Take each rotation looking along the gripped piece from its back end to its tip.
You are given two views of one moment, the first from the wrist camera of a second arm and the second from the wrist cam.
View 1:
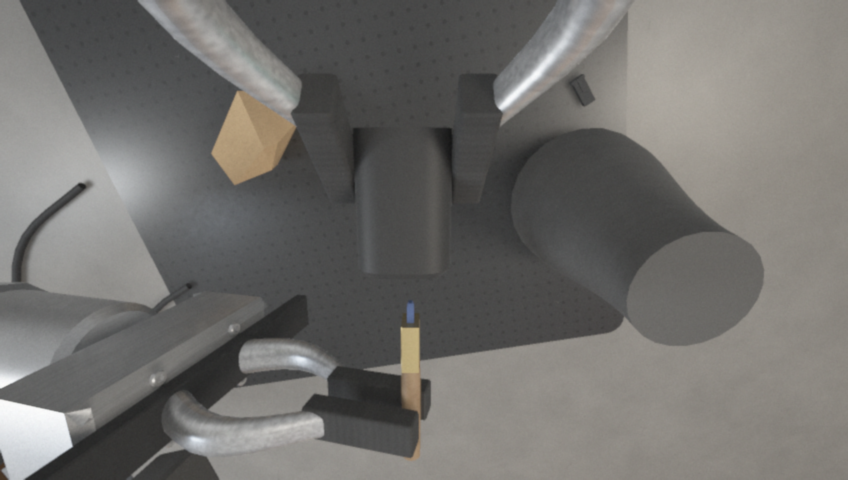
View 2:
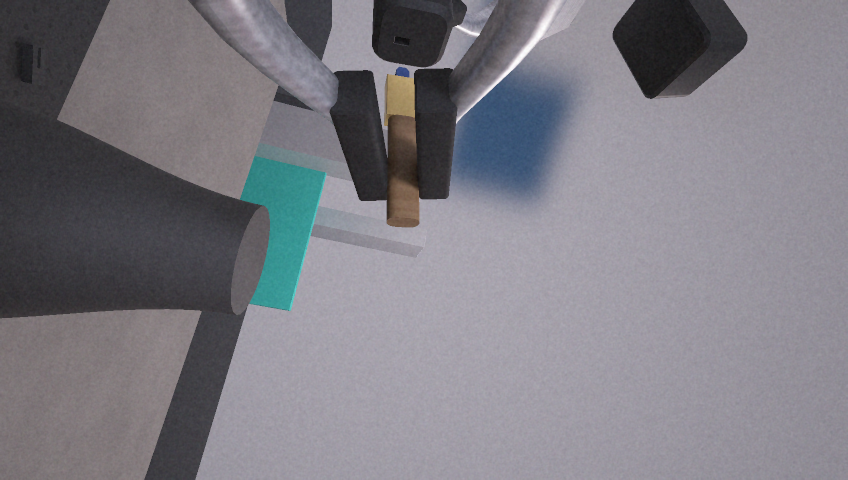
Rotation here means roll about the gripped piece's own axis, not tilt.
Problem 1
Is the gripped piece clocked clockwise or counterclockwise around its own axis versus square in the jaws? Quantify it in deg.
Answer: 14 degrees clockwise
